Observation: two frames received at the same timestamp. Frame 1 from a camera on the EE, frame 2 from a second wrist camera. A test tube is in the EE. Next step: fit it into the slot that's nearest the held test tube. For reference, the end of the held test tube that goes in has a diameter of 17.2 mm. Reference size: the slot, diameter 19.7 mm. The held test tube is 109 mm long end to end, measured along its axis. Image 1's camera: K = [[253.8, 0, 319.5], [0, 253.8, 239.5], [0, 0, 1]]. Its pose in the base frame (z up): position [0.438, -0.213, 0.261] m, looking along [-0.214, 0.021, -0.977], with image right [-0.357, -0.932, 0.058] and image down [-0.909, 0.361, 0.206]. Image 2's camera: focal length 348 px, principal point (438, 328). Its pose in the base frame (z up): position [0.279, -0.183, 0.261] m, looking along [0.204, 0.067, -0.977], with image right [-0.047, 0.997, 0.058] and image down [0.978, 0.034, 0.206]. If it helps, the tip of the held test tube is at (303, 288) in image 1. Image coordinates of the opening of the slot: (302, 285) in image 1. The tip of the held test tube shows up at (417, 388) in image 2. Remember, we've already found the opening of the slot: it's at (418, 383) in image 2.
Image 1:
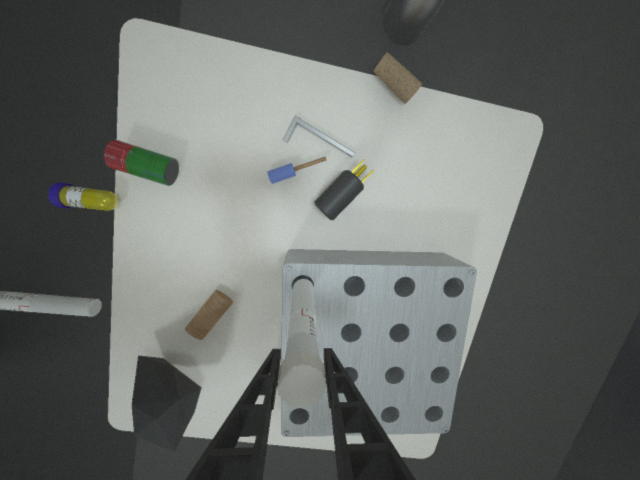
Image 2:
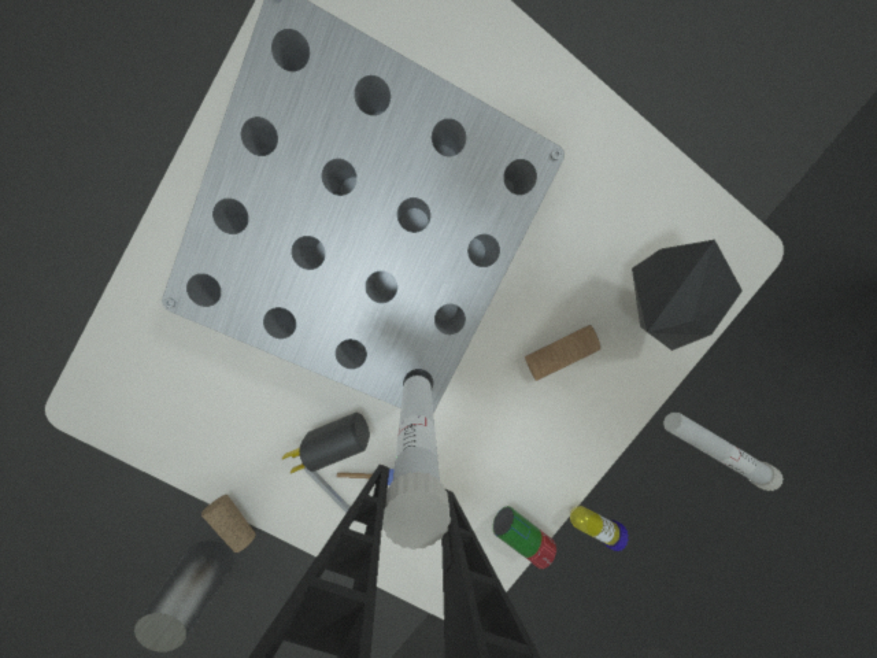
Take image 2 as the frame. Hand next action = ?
It's lined up and straight, so push it straight in.
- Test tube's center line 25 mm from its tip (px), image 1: (303, 300)
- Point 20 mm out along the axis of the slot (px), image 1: (302, 295)
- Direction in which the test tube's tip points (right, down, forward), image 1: [-0.06, -0.20, 0.98]
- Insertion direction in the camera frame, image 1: [-0.06, -0.21, 0.98]
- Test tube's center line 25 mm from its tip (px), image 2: (417, 405)
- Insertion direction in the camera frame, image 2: [-0.06, -0.21, 0.98]
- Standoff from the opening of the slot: 7.5 mm
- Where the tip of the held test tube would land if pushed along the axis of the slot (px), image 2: (417, 384)
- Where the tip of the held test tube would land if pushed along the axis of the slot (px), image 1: (303, 284)
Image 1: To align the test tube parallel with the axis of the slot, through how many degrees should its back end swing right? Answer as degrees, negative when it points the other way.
0
